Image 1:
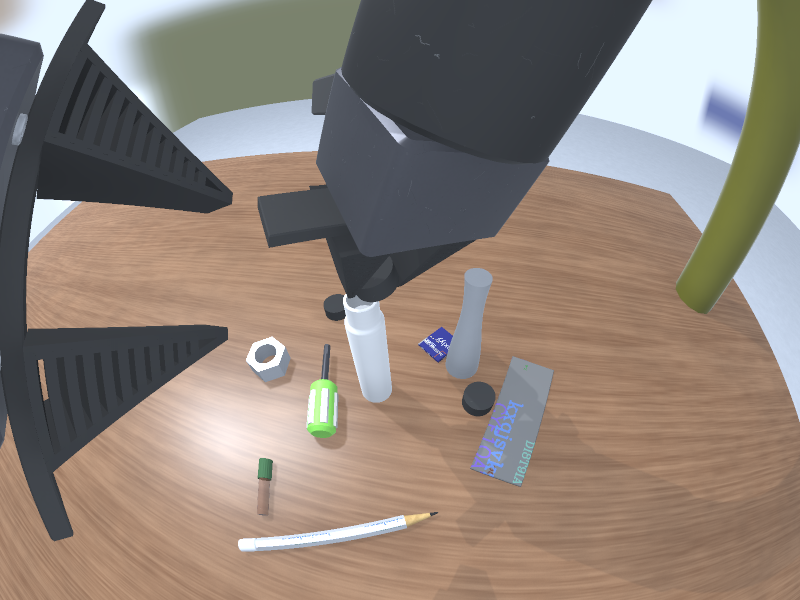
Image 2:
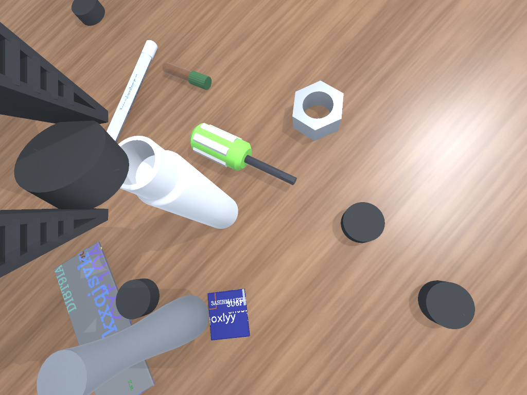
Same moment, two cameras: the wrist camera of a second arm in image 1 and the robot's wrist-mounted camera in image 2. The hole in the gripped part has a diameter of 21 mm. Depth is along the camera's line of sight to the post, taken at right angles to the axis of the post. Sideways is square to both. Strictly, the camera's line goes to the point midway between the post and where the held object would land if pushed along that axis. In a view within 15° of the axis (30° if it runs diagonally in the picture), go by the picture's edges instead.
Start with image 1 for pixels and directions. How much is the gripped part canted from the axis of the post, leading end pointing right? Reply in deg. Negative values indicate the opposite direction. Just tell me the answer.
15
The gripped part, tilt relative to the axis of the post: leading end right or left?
right
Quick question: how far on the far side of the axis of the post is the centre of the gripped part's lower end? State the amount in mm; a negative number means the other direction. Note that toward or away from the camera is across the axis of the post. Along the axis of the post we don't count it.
-2
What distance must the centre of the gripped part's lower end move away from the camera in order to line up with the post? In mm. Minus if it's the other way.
2
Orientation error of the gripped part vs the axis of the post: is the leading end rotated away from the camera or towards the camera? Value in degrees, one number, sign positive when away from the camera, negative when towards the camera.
5
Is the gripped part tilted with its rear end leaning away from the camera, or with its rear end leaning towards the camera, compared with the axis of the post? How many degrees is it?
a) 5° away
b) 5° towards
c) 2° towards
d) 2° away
b
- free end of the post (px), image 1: (360, 298)
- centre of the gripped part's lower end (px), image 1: (376, 283)
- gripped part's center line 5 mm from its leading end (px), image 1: (373, 277)
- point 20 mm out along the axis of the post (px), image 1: (356, 270)
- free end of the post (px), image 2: (132, 162)
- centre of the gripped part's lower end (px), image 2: (90, 176)
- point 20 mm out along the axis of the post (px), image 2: (87, 136)
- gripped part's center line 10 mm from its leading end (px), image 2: (64, 155)
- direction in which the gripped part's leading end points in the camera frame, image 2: [0.12, 0.48, 0.87]
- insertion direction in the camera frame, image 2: [0.15, 0.22, 0.96]
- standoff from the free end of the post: 11 mm
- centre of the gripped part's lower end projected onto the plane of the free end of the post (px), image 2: (115, 185)
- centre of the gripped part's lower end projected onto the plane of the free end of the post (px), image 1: (378, 298)
